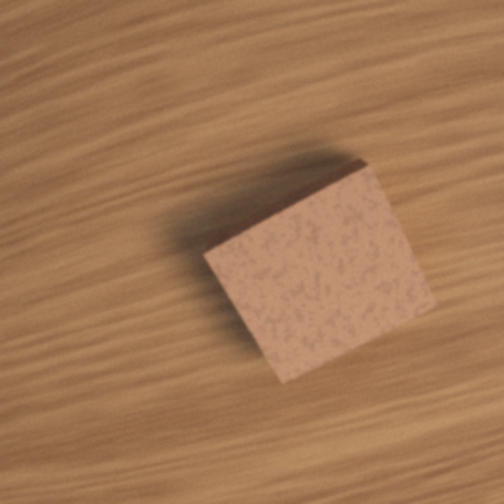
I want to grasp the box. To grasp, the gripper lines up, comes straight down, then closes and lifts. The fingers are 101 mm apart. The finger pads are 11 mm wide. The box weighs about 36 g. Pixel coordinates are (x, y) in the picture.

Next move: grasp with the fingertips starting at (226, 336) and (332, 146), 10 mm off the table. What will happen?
It slips out as the fingers close.
